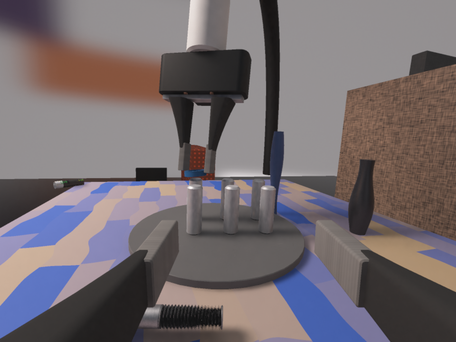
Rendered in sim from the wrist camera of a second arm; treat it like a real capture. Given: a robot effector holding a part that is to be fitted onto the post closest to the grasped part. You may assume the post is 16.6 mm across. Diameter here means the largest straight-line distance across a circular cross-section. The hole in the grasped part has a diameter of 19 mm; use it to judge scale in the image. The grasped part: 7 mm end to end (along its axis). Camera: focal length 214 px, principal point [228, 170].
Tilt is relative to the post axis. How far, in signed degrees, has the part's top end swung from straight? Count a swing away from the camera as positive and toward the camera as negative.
+4°

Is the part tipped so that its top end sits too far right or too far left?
left
